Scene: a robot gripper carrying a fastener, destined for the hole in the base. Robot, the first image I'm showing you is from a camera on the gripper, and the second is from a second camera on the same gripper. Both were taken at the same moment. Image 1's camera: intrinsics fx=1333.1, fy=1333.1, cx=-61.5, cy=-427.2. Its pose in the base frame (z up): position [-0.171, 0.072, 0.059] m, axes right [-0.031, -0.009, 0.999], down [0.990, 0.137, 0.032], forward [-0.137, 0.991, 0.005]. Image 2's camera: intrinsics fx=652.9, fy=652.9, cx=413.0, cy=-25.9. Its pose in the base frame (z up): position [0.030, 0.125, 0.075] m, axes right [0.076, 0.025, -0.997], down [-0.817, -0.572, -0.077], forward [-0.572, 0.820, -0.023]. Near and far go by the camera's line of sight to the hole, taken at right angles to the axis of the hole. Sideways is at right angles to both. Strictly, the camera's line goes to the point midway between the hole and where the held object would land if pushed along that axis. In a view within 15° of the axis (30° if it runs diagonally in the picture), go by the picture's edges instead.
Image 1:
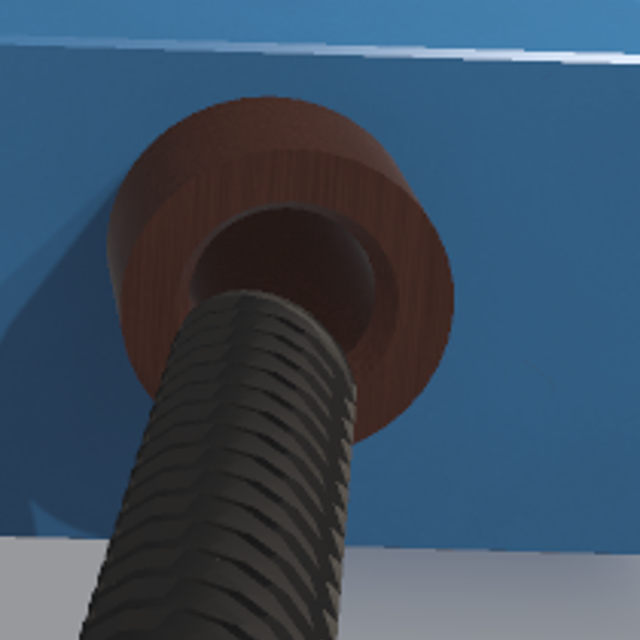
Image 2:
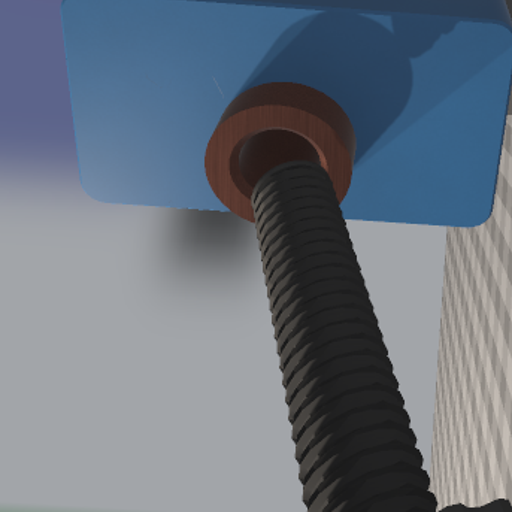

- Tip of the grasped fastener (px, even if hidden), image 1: (261, 377)
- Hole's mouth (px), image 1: (287, 306)
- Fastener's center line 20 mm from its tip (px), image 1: (237, 502)
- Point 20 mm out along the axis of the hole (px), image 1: (339, 439)
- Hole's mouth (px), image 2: (278, 169)
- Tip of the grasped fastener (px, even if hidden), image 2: (291, 189)
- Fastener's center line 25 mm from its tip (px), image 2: (312, 272)
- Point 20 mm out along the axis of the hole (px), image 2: (261, 223)
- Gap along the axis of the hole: 9.6 mm
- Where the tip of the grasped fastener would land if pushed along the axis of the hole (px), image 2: (298, 165)
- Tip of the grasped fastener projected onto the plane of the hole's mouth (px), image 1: (241, 317)
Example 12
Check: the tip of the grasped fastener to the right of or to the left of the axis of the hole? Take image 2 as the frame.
Right
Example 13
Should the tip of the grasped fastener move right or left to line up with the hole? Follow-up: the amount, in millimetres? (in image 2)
4.7 mm left
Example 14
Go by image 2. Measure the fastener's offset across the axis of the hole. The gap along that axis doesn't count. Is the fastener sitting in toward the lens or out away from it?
in
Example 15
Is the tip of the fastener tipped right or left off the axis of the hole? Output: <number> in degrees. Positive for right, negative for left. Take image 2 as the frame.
-21
